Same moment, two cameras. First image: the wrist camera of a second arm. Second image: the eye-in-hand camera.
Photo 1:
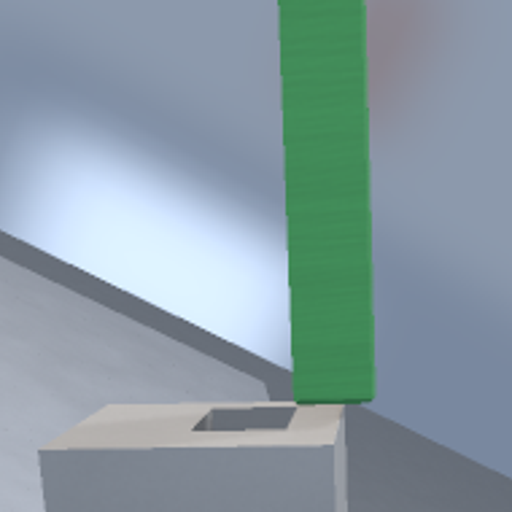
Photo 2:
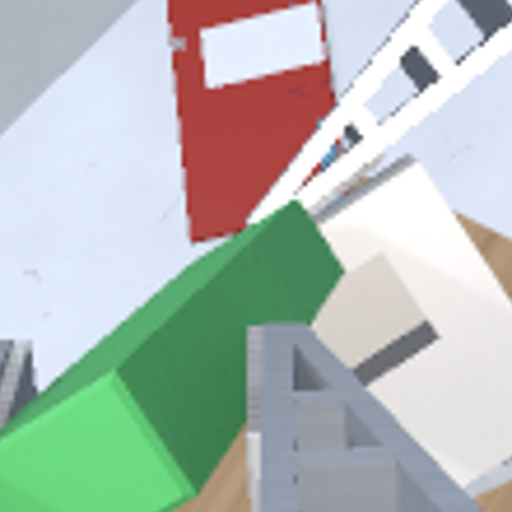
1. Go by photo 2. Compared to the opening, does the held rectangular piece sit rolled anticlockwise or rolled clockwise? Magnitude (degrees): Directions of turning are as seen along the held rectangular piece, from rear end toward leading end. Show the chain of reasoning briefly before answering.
Across its leading end, its midline runs from (248, 232) to (290, 298)
Matched to the opening, that would run from (247, 233) to (291, 298)
So it's rolled about 1° clockwise
Final answer: clockwise, 1°
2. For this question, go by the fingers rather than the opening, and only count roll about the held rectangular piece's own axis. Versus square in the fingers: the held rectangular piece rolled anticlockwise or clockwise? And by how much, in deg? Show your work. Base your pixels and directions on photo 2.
Across its leading end, its midline runs from (248, 232) to (290, 298)
Square in the fingers, that would run from (267, 227) to (272, 303)
So it's rolled about 30° anticlockwise
Final answer: anticlockwise, 30°
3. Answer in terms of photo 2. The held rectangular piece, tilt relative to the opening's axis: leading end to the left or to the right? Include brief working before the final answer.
Leading end at (269, 265)
50 mm back along its center line: (175, 369)
If it were straight, that would be at (242, 316)
The difference has a component of 68.8 px to the left
At about 11.59 px/mm, that's 68.8 / 11.59 = 5.9 mm
Its rear end leans asin(5.9 / 50) = 7° that way, so its leading end points to the right
Final answer: right
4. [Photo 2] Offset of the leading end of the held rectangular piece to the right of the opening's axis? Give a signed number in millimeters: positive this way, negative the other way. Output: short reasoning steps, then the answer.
Leading end at (269, 265), opening at (351, 333)
Gap along the axis ≈ 1.2 mm
Pushed straight in, it lands at (270, 264)
Its miss has a component of 81.1 px to the left
Scale that way ≈ 8.62 px/mm
Offset = 81.1 / 8.62 = 9.4 mm
Final answer: -9.4
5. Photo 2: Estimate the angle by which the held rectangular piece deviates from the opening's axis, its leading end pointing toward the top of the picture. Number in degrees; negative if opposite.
+5
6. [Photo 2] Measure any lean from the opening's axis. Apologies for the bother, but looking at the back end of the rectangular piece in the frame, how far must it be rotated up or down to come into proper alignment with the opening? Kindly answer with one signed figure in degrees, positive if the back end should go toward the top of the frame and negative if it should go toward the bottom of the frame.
+5°
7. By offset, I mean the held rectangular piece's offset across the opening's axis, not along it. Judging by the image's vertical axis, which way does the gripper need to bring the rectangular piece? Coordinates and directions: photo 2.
Down
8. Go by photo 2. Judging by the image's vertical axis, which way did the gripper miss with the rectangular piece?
Up
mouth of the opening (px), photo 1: (247, 418)
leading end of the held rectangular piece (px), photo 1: (336, 403)
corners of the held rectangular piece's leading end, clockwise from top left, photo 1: (298, 405), (309, 403), (371, 401), (367, 403)
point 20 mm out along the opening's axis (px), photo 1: (238, 263)
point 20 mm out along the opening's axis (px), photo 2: (351, 358)
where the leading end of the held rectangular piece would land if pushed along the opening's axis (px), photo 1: (337, 412)
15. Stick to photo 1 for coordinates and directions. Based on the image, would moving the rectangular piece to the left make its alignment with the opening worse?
No
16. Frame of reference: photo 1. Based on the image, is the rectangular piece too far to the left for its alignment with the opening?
No
